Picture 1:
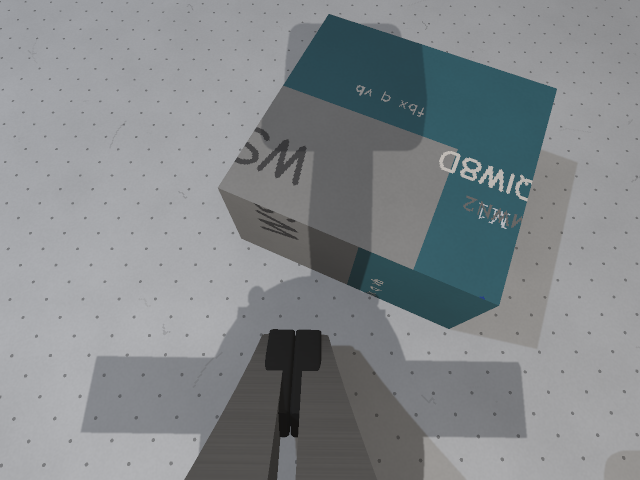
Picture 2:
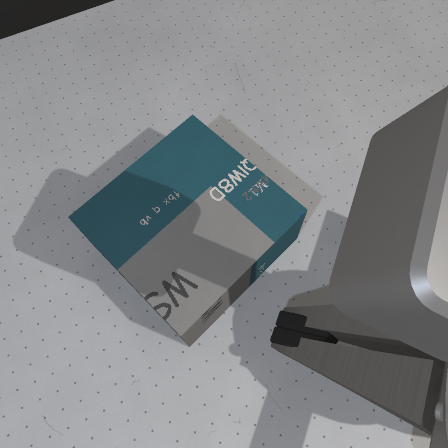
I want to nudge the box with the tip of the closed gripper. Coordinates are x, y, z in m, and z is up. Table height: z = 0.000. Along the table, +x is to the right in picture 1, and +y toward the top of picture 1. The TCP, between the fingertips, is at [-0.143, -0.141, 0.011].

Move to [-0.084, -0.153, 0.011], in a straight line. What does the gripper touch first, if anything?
Nothing

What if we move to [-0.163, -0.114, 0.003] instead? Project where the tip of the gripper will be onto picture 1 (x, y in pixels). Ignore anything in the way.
[240, 261]

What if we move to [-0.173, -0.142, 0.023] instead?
[177, 341]

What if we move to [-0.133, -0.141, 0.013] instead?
[331, 340]

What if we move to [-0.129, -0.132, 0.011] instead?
[344, 309]

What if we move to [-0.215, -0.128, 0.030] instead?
[7, 279]

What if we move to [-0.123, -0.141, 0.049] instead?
[389, 317]

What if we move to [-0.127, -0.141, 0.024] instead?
[357, 335]
